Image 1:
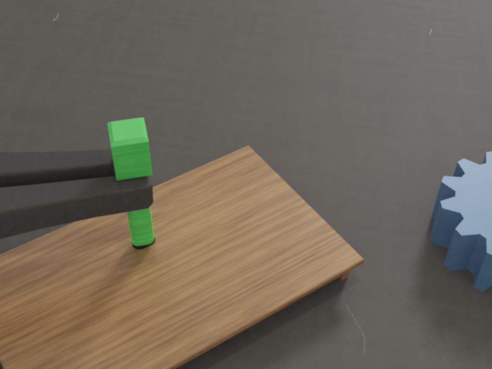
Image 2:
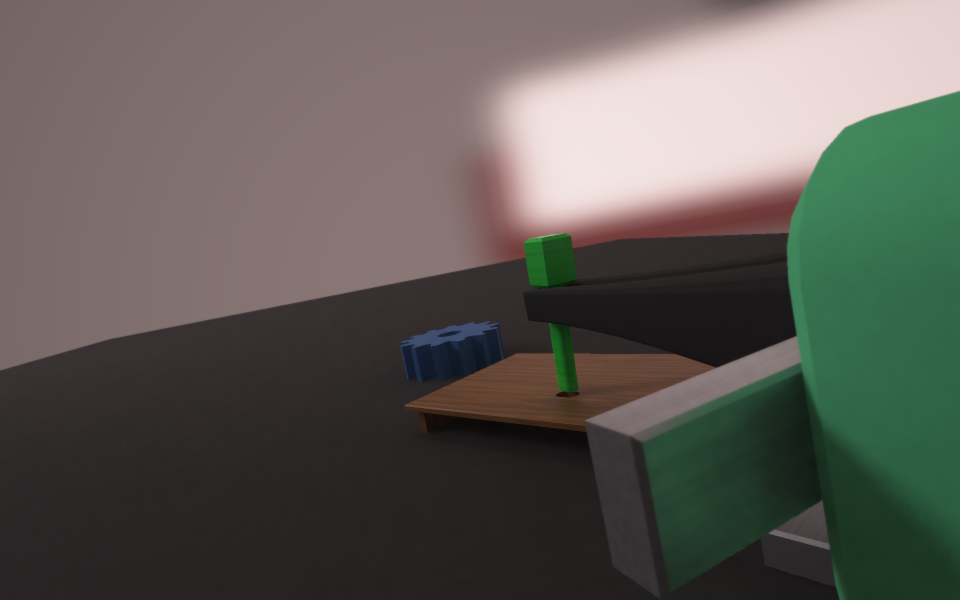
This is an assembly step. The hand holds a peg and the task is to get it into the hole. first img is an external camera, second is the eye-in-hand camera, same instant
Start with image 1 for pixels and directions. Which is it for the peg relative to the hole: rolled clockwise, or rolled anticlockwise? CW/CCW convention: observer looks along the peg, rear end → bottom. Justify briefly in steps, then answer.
Across its bottom, its midline runs from (131,242) to (154,238)
Matched to the hole, that would run from (133,245) to (152,235)
So it's rolled about 22° clockwise
Answer: Clockwise
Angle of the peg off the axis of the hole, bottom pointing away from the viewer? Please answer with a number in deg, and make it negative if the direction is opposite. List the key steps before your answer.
Bottom at (142,240)
30 mm back along its center line: (133,171)
If it were straight, that would be at (136,170)
The difference has a component of 1.2 px toward the viewer
At about 2.43 px/mm, that's 1.2 / 2.43 = 0.5 mm
Its rear end leans asin(0.5 / 30) = 1° that way, so its bottom points away from the viewer
Answer: 1
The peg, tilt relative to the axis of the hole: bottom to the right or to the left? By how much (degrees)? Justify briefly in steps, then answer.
Bottom at (142,240)
30 mm back along its center line: (133,171)
If it were straight, that would be at (136,170)
The difference has a component of 3.4 px to the left
At about 3.57 px/mm, that's 3.4 / 3.57 = 1.0 mm
Its rear end leans asin(1.0 / 30) = 2° that way, so its bottom points to the right
Answer: Right, 2°
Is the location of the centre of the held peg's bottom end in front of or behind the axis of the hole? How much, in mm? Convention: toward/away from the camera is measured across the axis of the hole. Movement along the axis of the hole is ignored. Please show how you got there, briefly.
Image 1: bottom at (142,240), hole at (143,241)
Image 2: bottom at (568,389), hole at (567,394)
Let g be the gap along the axis, d the offset away from image 1's camera, and s the offset to the right in image 1
s ≈ -0.2 mm
In image 1 it looks 0.5 mm out along the axis: 0.66 g + 0.75 d = 0.5
In image 2 it looks 1.4 mm out along the axis: 0.95 g - 0.14 d + 0.27 s = 1.4
Solving: g = 1.4 mm, d = -0.6 mm
Answer: In front, 0.6 mm
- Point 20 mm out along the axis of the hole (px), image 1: (139,196)
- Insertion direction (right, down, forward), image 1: [-0.03, 0.71, 0.70]
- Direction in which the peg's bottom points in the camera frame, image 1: [0.00, 0.70, 0.72]
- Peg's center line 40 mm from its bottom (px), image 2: (549,257)
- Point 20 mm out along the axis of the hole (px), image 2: (556,329)
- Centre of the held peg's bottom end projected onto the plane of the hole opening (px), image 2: (569,393)
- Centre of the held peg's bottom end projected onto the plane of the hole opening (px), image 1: (143,243)
